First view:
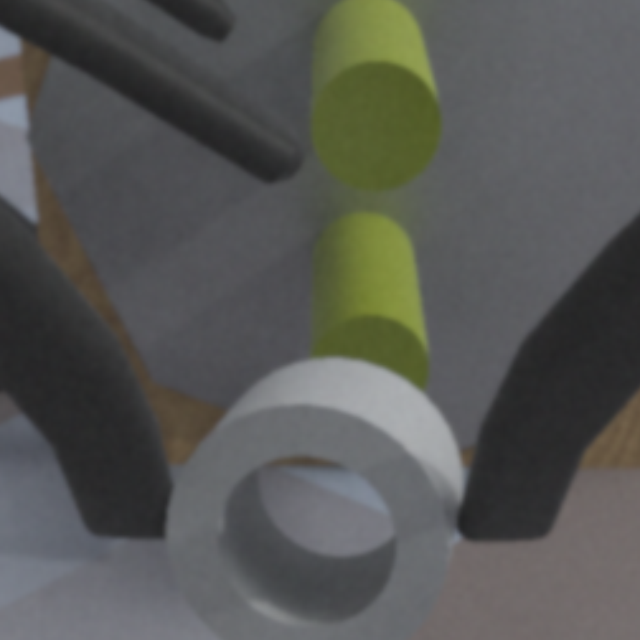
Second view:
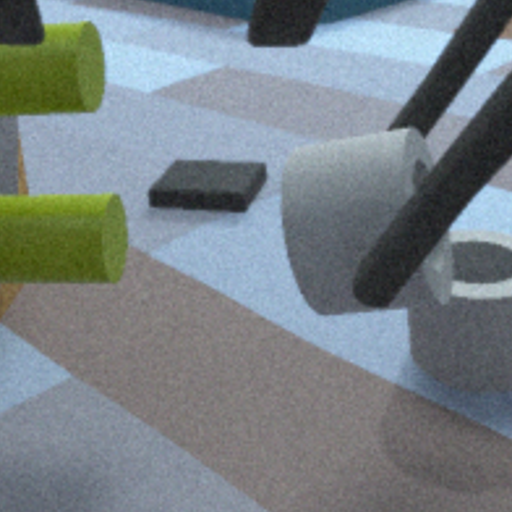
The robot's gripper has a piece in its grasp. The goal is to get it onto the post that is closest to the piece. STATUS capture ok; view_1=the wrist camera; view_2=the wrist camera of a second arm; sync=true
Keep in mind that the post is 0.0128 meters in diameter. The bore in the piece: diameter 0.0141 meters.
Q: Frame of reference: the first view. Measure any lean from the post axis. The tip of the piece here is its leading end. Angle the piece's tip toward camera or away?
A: toward
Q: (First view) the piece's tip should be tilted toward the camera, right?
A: yes
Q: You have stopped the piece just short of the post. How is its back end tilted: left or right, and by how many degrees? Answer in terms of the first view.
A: Left, 9°
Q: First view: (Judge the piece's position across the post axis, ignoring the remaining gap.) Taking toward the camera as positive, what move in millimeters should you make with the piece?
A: -3.0 mm
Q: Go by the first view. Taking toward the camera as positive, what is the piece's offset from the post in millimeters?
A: 3.0 mm
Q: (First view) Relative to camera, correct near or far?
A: Far
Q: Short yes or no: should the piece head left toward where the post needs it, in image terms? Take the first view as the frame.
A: No
